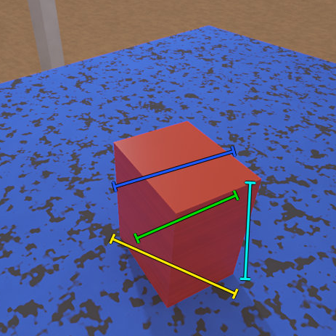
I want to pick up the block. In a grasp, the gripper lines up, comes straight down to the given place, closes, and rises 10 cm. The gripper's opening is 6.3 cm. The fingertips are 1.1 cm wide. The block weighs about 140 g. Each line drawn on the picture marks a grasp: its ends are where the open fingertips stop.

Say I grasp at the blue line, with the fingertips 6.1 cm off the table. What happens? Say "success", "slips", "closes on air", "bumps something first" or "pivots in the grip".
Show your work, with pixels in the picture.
Open fingertips: (114, 186) and (233, 151)
Way in: clear.
The fingers overlap it by 0.6 cm from their tips.
Width at the pads: 4.1 cm
Once gripped, the pads press on it head-on.
Weight: about 140 g
Center of mass: (177, 212), 0.3 cm horizontally from the middle of where it's gripped
The pads can hold that.
Answer: success
